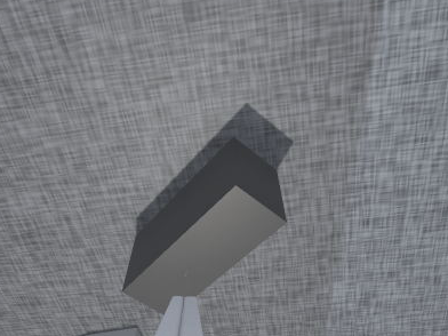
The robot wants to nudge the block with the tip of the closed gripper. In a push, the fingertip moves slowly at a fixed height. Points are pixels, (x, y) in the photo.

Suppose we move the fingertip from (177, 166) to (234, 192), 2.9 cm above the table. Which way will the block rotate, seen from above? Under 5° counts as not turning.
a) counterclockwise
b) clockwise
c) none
b
